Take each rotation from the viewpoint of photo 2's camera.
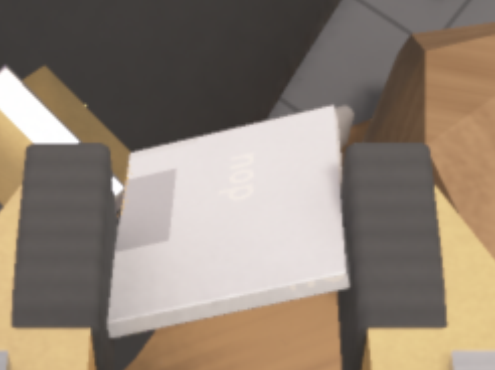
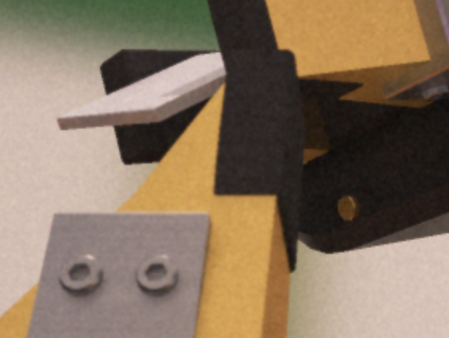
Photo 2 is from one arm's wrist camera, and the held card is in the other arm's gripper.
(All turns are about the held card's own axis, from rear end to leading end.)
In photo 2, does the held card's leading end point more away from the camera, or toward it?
Toward

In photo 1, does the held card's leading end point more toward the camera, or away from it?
Away

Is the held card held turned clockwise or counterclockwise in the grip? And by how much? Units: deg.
16° clockwise
